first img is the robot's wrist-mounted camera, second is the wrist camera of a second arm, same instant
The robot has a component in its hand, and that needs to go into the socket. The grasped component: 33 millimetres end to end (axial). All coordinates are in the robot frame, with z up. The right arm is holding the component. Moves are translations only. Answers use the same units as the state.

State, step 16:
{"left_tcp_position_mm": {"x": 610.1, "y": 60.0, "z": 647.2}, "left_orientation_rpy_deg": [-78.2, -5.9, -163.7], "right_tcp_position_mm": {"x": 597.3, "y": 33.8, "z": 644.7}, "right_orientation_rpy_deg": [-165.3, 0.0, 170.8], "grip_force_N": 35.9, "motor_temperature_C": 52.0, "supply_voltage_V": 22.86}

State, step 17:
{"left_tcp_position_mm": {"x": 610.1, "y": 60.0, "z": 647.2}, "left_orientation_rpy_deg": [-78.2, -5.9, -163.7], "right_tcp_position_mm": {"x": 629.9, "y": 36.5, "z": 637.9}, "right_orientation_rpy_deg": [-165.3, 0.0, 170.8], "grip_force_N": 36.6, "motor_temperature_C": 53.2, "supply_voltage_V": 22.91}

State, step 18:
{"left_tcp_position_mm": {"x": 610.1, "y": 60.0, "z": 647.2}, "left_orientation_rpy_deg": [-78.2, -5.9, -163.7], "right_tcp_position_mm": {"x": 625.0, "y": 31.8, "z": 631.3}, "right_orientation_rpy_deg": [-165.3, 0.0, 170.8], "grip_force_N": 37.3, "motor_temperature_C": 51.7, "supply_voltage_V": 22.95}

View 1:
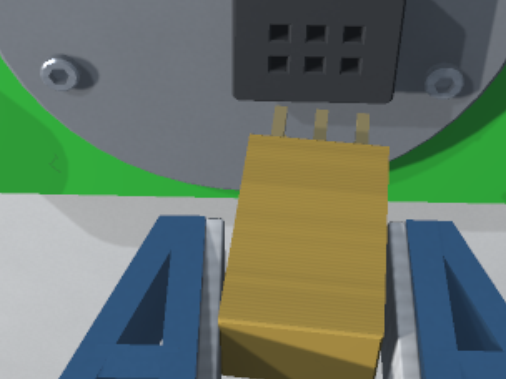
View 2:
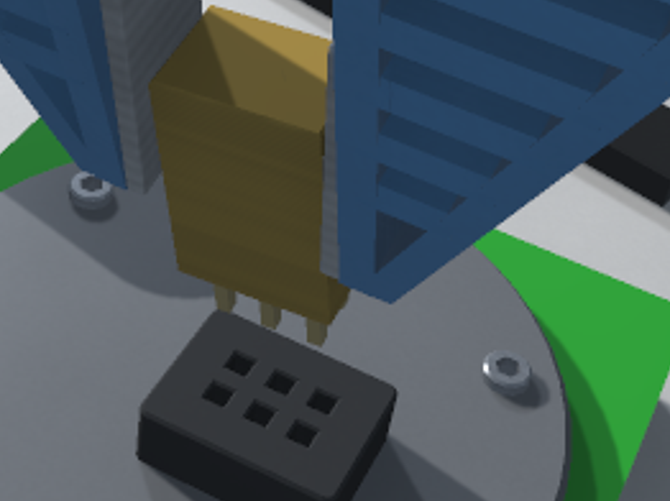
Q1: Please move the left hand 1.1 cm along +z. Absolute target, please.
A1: {"x": 610.1, "y": 60.0, "z": 658.2}
